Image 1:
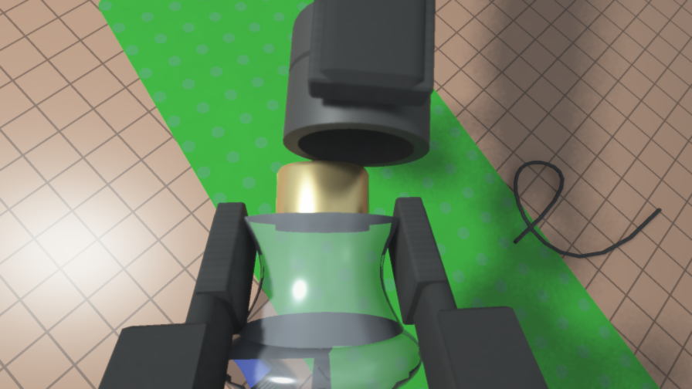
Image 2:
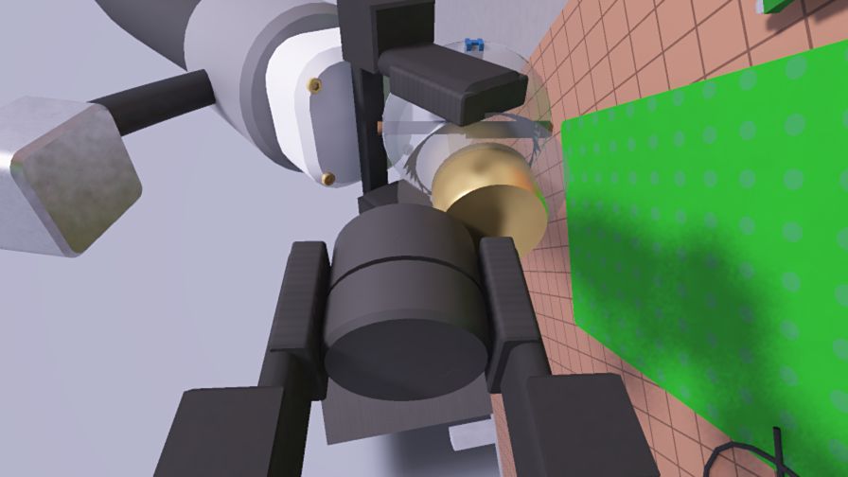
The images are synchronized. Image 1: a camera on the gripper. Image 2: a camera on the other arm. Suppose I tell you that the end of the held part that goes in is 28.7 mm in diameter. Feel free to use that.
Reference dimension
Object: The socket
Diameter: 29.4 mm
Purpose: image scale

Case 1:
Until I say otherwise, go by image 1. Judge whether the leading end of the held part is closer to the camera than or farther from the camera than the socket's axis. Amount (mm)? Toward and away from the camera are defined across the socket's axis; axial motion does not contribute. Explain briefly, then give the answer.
Image 1: tip at (323, 171), socket at (355, 149)
Image 2: tip at (492, 229), socket at (404, 257)
Let g be the gap along the axis, d the offset away from image 1's camera, and s the offset to the right in image 1
s ≈ -8.7 mm
In image 1 it looks 7.5 mm out along the axis: 0.96 g + 0.29 d + 0.01 s = 7.5
In image 2 it looks 22.4 mm across the axis (right is positive): 1.0 d - 0.03 s = 22.4
Solving: g = 1.2 mm, d = 22.1 mm
Final answer: farther, 22.1 mm
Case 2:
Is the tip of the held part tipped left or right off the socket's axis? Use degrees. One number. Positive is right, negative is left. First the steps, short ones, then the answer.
Tip at (323, 171)
50 mm back along its center line: (321, 337)
If it were straight, that would be at (312, 337)
The difference has a component of 9.9 px right
At about 3.4 px/mm, that's 9.9 / 3.4 = 2.9 mm
Its rear end leans asin(2.9 / 50) = 3° that way, so its tip points left
Final answer: -3
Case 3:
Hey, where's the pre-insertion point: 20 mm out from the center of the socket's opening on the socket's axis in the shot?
(351, 227)
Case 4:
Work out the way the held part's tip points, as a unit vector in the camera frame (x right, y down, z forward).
[0.00, -0.99, 0.15]
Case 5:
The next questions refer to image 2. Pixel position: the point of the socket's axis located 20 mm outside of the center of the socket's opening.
(403, 207)
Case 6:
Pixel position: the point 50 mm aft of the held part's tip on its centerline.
(467, 135)
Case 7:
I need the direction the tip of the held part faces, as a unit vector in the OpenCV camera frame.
[0.05, 0.67, -0.74]
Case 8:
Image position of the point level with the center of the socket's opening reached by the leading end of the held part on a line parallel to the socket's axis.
(493, 233)
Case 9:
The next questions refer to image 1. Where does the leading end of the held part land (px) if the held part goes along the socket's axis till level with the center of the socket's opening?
(323, 167)
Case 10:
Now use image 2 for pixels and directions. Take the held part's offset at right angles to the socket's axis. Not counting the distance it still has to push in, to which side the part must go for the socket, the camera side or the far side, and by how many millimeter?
To the far side, 4.8 mm.
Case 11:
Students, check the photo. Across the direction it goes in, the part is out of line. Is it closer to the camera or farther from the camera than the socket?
Closer
